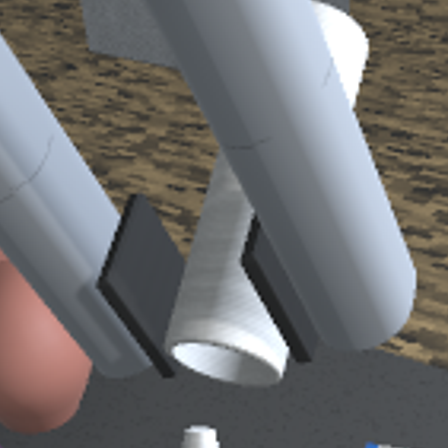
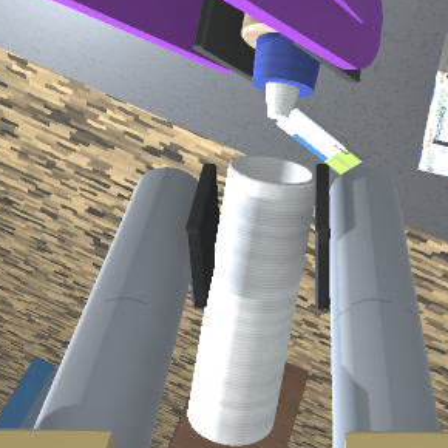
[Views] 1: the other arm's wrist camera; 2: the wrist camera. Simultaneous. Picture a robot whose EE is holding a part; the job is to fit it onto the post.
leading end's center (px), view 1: (221, 364)
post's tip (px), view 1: (200, 429)
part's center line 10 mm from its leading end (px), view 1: (240, 295)
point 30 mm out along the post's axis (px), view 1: (202, 186)
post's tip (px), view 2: (278, 117)
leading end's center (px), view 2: (274, 169)
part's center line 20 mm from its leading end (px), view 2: (256, 273)
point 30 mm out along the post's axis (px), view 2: (247, 299)
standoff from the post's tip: 7.9 mm
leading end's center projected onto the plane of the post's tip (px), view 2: (281, 126)
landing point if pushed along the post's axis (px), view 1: (220, 423)
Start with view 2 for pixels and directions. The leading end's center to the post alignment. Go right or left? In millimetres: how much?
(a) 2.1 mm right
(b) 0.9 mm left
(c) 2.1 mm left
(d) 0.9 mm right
b
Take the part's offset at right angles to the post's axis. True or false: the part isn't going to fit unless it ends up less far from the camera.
True
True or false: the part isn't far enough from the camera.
False
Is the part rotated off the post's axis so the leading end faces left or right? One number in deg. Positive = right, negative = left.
1
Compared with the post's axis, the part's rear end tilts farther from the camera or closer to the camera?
farther
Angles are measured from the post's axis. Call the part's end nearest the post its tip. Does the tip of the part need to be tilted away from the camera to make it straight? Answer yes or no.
yes
